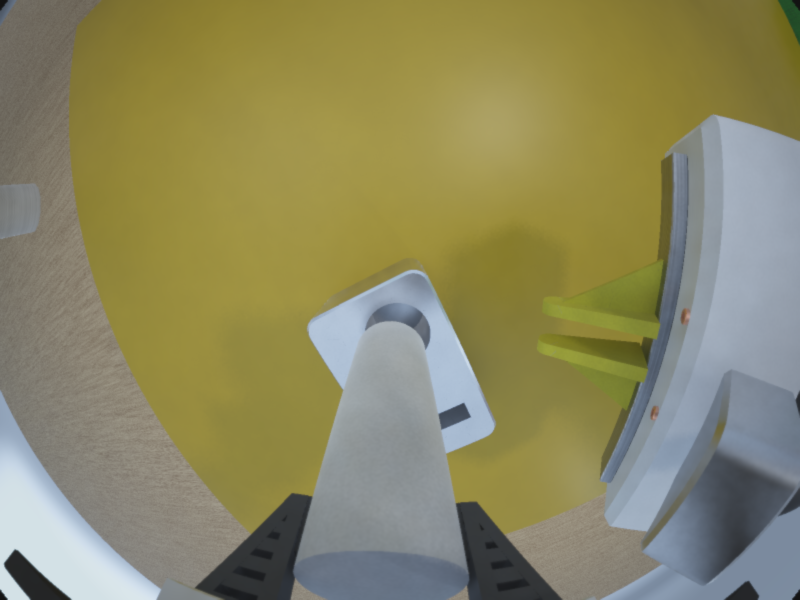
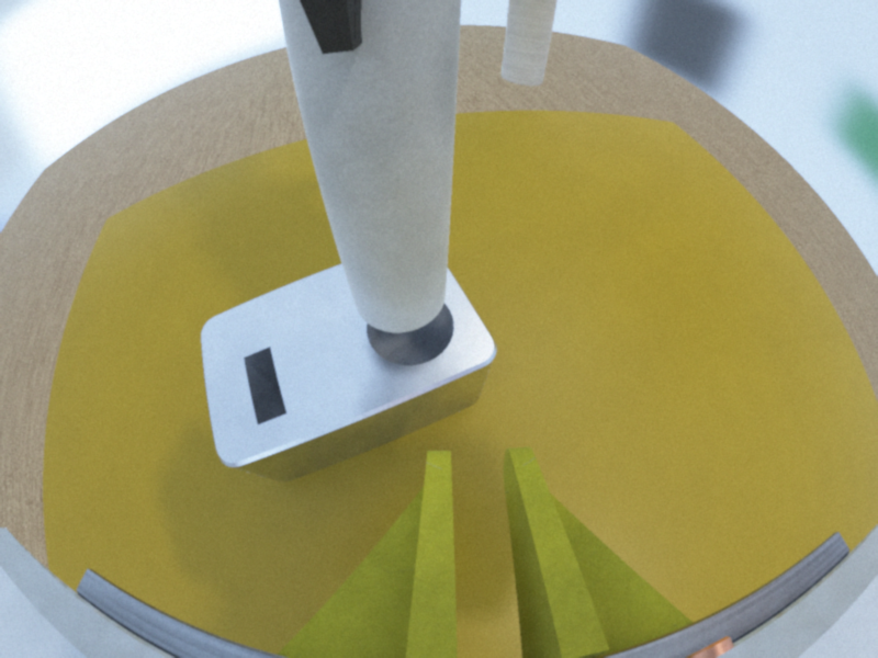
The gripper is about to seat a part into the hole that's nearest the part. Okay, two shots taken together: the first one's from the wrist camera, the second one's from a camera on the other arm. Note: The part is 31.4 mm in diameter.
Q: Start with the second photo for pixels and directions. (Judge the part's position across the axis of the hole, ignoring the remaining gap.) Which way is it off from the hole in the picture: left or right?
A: Left

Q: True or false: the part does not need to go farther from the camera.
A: True

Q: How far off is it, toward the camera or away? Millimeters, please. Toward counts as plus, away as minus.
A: -3.7 mm
